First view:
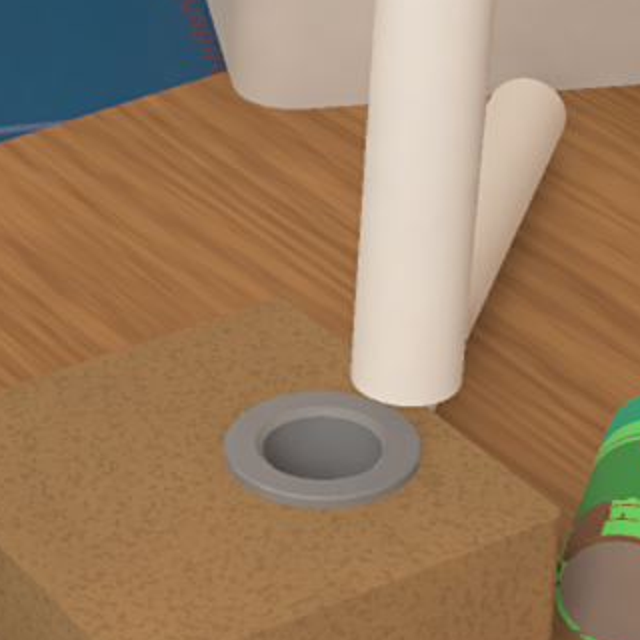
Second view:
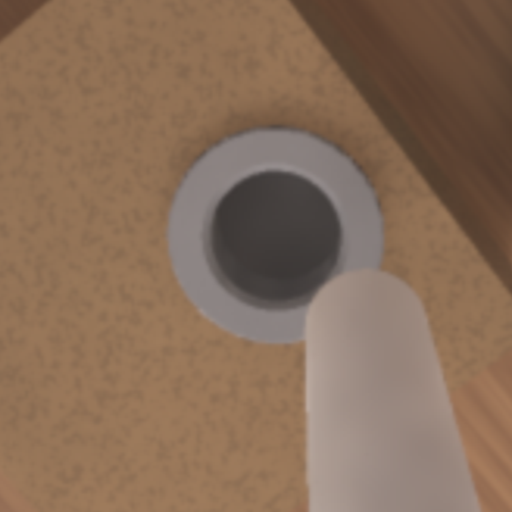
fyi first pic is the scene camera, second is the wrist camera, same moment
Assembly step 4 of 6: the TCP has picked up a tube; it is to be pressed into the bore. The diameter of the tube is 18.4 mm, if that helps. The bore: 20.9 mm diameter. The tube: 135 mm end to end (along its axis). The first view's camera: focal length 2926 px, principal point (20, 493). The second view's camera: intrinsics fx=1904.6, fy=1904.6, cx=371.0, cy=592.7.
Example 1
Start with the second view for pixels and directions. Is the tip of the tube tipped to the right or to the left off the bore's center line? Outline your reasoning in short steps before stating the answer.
Tip at (366, 329)
50 mm back along its center line: (380, 423)
If it were straight, that would be at (365, 430)
The difference has a component of 14.4 px to the right
At about 7.94 px/mm, that's 14.4 / 7.94 = 1.8 mm
Its rear end leans asin(1.8 / 50) = 2° that way, so its tip points to the left
=> Left

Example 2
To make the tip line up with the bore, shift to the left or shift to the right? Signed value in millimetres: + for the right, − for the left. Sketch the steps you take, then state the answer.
Tip at (366, 329), bore at (275, 238)
Gap along the axis ≈ 20.0 mm
Pushed straight in, it lands at (366, 297)
Its miss has a component of 89.9 px to the right
Scale that way ≈ 6.29 px/mm
Offset = 89.9 / 6.29 = 14.3 mm
=> -14.3

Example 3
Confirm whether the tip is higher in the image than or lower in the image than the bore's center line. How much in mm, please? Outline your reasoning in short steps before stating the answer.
Tip at (366, 329), bore at (275, 238)
Gap along the axis ≈ 20.0 mm
Pushed straight in, it lands at (366, 297)
Its miss has a component of 59.5 px toward the bottom of the picture
Scale that way ≈ 6.22 px/mm
Offset = 59.5 / 6.22 = 9.6 mm
=> Lower, 9.6 mm

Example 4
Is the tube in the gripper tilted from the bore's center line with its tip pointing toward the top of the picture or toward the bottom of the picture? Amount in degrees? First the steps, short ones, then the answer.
Tip at (366, 329)
50 mm back along its center line: (380, 423)
If it were straight, that would be at (365, 430)
The difference has a component of 7.6 px toward the top of the picture
At about 7.6 px/mm, that's 7.6 / 7.6 = 1.0 mm
Its rear end leans asin(1.0 / 50) = 1° that way, so its tip points toward the bottom of the picture
=> Down, 1°
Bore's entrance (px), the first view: (322, 442)
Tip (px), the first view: (406, 377)
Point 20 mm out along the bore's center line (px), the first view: (323, 344)
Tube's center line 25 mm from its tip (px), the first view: (416, 245)
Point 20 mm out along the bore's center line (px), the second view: (269, 266)
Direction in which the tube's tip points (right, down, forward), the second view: [-0.04, -0.36, 0.93]
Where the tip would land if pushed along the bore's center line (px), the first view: (402, 476)
